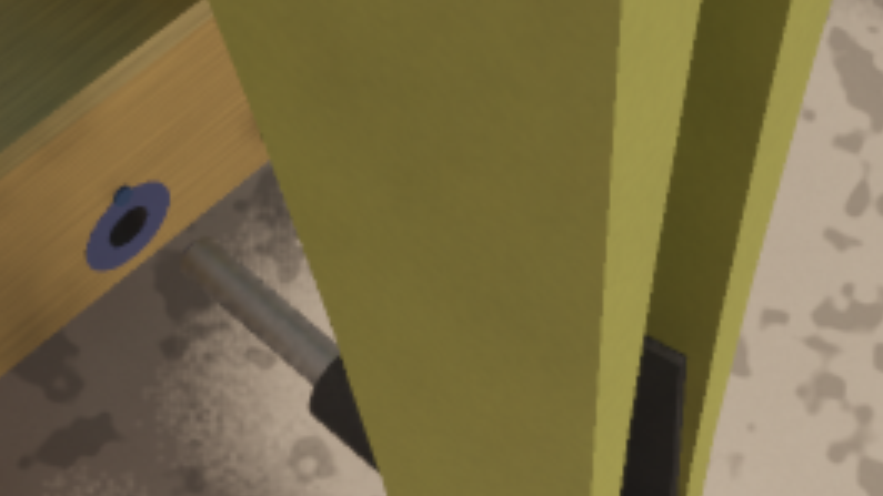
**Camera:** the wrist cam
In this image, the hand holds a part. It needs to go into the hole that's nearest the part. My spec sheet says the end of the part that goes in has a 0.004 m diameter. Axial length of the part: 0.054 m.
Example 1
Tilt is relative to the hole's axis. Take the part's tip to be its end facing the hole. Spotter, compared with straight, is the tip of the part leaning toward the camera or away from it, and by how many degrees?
Away from the camera, 5°
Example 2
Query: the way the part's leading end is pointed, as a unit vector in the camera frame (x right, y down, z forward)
[-0.73, -0.65, 0.22]
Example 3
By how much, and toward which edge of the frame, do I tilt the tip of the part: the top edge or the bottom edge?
2° toward the top edge
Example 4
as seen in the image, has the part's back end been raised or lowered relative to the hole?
it's been raised.
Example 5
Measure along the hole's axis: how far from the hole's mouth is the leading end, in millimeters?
8 mm
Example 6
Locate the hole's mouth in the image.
(128, 226)
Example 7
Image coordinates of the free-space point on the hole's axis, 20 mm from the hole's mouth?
(288, 374)
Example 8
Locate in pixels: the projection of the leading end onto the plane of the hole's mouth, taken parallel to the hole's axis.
(128, 191)
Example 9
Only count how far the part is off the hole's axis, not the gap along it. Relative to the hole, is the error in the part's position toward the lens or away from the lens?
Toward the lens
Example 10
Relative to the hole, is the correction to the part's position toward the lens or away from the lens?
Away from the lens
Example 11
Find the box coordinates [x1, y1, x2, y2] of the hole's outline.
[108, 206, 147, 247]
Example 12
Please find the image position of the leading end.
(193, 252)
